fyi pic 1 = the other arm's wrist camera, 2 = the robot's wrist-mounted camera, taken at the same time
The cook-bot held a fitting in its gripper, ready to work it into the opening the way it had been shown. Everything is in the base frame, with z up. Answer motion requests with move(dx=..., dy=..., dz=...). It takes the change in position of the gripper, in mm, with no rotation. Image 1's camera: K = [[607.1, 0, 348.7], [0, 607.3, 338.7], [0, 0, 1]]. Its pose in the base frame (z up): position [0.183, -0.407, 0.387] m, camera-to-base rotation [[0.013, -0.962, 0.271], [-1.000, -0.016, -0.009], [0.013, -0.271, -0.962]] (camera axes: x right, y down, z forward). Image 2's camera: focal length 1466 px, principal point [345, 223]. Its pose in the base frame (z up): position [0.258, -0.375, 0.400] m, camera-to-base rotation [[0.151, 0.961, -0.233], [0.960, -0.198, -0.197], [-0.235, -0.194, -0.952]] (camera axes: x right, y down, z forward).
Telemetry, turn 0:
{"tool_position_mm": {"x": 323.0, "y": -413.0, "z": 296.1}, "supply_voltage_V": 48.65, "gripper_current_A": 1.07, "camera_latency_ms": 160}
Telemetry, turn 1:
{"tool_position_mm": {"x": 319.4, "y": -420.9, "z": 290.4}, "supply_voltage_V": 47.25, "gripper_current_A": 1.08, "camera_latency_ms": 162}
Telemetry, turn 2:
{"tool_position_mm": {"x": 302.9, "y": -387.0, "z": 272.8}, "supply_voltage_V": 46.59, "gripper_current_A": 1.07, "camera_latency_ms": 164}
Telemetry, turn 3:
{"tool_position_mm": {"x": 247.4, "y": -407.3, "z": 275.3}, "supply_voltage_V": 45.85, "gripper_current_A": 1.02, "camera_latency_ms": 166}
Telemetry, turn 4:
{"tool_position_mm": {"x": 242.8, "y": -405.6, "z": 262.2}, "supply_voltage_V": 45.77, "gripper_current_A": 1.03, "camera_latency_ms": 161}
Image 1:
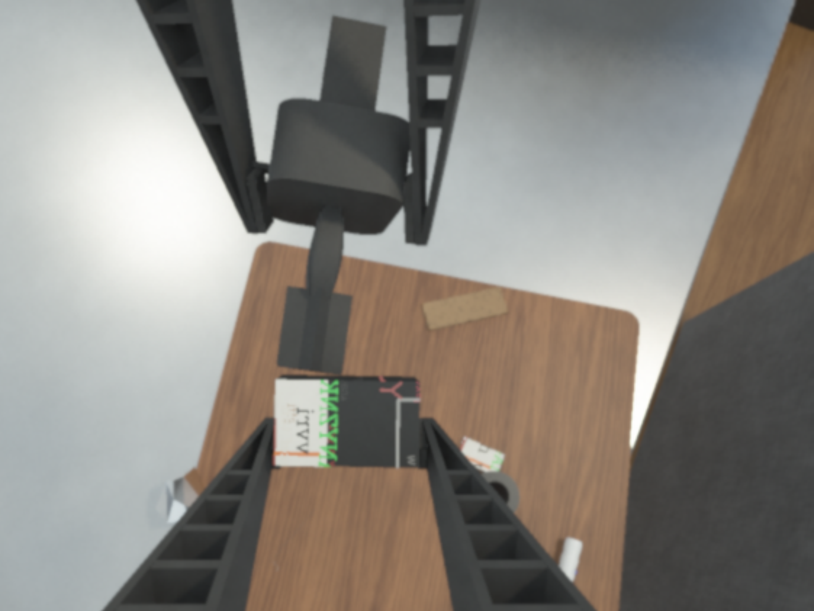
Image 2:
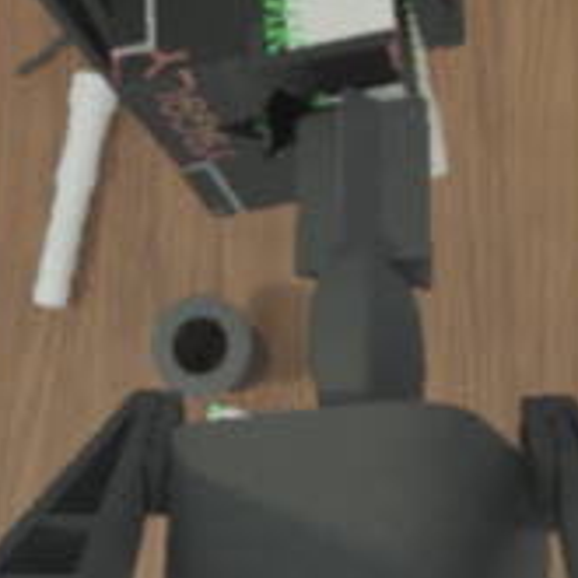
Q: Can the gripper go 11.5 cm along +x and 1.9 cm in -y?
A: move(dx=115.0, dy=-19.0, dz=0.0)
